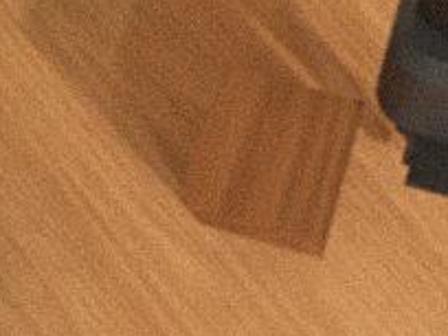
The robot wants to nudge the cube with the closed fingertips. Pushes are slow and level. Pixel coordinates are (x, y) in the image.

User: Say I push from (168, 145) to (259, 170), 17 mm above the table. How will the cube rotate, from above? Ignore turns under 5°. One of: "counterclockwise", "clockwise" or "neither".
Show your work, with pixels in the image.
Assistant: In the image, it goes mostly right.
The center of mass is at (276, 168). Projected to the push's height, it's at (278, 175).
The push's line passes through the center of mass.
Pushing right, through the center of mass, slides it with almost no turn.
Answer: neither
